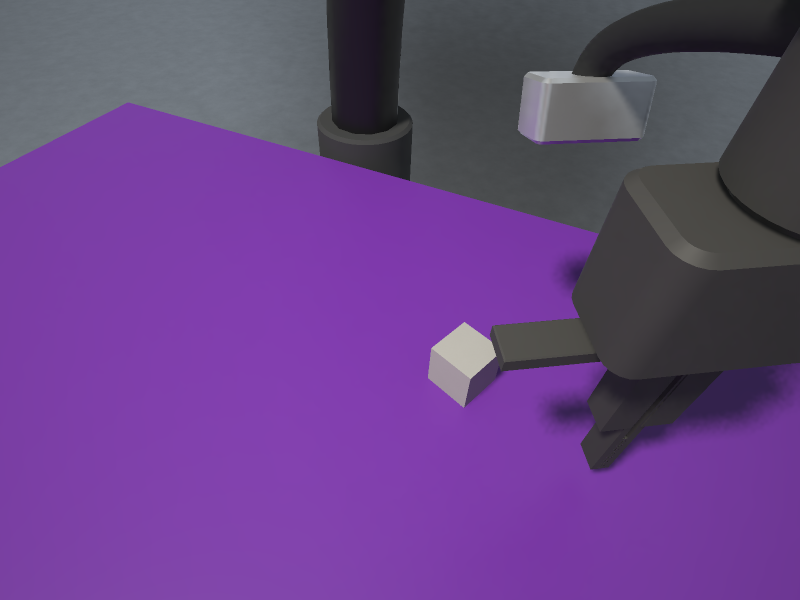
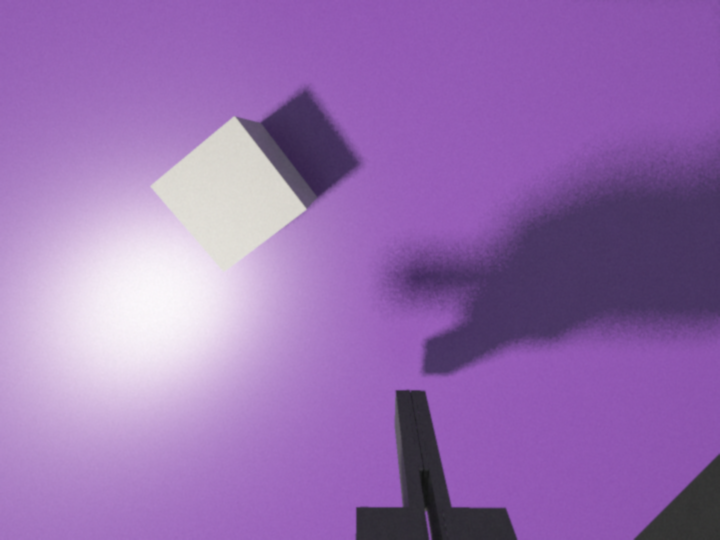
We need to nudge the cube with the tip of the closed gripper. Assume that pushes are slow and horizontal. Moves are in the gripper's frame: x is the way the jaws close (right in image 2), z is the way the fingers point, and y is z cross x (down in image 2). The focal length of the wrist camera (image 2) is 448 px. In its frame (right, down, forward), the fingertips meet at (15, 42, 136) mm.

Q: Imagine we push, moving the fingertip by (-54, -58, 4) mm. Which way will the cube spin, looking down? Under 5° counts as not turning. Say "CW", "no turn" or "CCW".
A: CW
